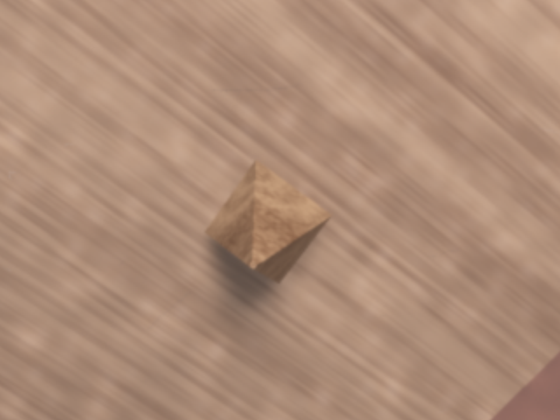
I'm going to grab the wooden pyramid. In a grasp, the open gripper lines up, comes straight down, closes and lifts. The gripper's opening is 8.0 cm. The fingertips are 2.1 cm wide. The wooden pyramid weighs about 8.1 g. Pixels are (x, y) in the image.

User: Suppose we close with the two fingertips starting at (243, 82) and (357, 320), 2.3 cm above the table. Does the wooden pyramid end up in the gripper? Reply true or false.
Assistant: false
